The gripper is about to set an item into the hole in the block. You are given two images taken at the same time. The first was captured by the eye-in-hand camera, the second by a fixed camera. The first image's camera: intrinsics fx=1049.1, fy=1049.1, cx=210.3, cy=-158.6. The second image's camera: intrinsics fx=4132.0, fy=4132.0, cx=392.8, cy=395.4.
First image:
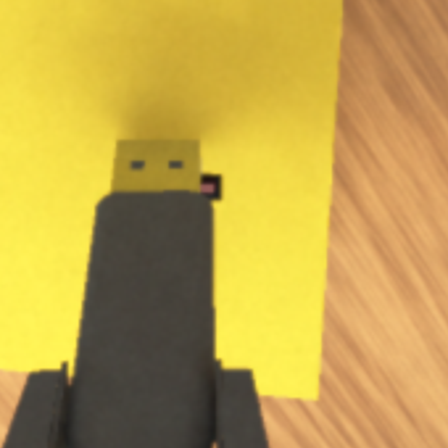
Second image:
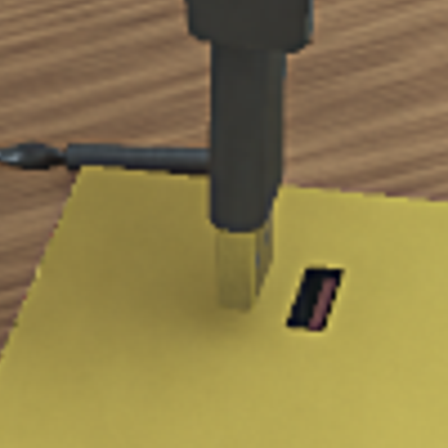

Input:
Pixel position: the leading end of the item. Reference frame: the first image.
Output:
(158, 151)
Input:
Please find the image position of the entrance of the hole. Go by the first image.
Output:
(180, 184)
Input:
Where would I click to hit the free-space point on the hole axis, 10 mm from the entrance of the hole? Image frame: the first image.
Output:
(171, 231)
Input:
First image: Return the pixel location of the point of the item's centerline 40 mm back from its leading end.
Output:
(143, 394)
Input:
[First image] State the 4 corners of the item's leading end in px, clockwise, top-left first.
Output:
(116, 138), (200, 137), (201, 163), (117, 164)
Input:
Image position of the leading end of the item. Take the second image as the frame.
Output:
(244, 284)
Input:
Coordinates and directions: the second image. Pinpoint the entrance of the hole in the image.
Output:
(315, 298)
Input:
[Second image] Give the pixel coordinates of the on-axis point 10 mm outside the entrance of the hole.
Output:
(311, 234)
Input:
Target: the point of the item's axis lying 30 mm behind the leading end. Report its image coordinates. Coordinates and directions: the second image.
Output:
(248, 72)
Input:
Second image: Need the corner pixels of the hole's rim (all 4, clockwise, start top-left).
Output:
(306, 265), (345, 269), (323, 332), (284, 327)
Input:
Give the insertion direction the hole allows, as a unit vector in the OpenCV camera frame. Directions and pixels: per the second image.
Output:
[0.03, 0.76, 0.65]
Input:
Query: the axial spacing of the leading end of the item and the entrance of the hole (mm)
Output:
3.3 mm
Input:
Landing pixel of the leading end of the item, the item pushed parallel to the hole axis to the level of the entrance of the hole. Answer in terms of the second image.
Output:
(246, 305)
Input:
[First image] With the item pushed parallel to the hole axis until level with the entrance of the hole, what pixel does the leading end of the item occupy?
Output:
(162, 137)
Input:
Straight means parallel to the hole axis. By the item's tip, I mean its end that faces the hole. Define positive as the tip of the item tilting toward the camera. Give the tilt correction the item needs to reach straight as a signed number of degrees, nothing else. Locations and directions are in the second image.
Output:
-5
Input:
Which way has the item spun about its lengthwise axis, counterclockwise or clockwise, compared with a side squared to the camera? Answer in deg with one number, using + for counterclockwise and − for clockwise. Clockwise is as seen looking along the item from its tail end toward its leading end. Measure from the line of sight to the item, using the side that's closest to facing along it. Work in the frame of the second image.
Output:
-12
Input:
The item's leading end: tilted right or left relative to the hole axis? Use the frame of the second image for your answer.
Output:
Left
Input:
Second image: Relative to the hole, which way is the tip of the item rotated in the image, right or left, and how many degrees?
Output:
Left, 4 degrees
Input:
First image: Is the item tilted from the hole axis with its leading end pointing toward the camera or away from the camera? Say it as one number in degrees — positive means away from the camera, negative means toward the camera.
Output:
-1
